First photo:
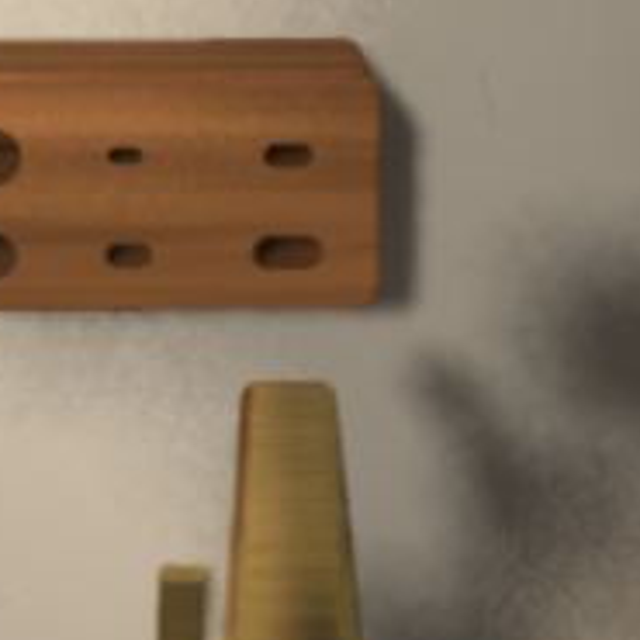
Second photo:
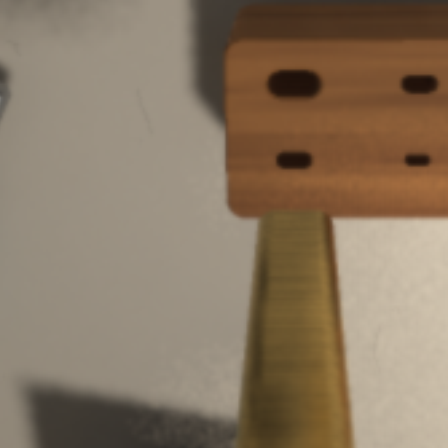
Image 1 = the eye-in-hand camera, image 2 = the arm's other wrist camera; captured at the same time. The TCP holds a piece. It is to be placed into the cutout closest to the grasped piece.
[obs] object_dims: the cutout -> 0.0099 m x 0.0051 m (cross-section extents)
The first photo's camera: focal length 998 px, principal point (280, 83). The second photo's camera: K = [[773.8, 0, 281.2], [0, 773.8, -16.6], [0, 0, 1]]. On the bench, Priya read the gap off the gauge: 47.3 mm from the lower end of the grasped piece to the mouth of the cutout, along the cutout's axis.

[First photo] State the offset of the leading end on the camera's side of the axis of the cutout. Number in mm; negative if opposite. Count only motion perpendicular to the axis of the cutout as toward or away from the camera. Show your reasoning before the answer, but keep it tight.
The first photo: leading end at (288, 401), cutout at (288, 254)
The second photo: leading end at (295, 226), cutout at (293, 84)
Let g be the gap along the axis, d the offset away from the first photo's camera, and s the offset to the right in the first photo
s ≈ -0.1 mm
In the first photo it looks 13.9 mm out along the axis: 0.36 g + 0.93 d = 13.9
In the second photo it looks 17.5 mm out along the axis: 0.31 g - 0.95 d = 17.5
Solving: g = 46.8 mm, d = -3.2 mm
So: +3.2

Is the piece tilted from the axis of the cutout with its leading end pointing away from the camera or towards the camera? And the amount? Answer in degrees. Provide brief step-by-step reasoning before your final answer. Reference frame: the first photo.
If it were straight, the piece would be seen about 29° from end-on
It's seen about 29° from end-on
Its rear end leans 29 - 29 = 0°
So: 0 deg

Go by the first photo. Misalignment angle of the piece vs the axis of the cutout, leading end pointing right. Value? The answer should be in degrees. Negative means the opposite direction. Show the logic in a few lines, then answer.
Leading end at (288, 401)
20 mm back along its center line: (290, 535)
If it were straight, that would be at (289, 533)
The difference has a component of 1.3 px right
At about 13.06 px/mm, that's 1.3 / 13.06 = 0.1 mm
Its rear end leans asin(0.1 / 20) = 0° that way
So: 0
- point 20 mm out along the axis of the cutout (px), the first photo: (289, 313)
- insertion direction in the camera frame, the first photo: [0.01, -0.19, 0.98]
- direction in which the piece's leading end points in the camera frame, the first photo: [0.00, -0.20, 0.98]
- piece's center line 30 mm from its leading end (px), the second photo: (295, 395)
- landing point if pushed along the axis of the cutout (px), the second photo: (294, 101)
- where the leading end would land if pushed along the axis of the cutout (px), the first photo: (287, 233)
